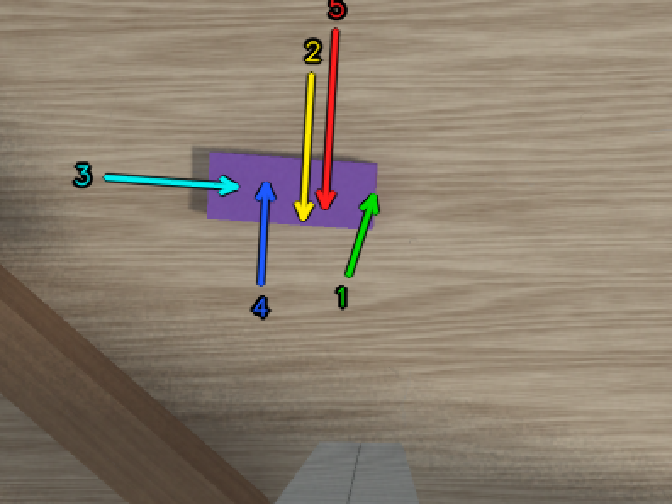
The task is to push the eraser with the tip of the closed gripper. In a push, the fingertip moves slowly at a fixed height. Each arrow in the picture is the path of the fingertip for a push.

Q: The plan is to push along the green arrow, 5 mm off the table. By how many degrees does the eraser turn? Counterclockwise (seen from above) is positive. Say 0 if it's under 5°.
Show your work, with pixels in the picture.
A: The push goes from (348, 274) to (373, 196).
In the picture, it goes mostly up.
The center of mass is at (293, 190).
The push's line passes right of the center of mass.
Pushing up, right of the center of mass, turns it counterclockwise.
Answer: 29
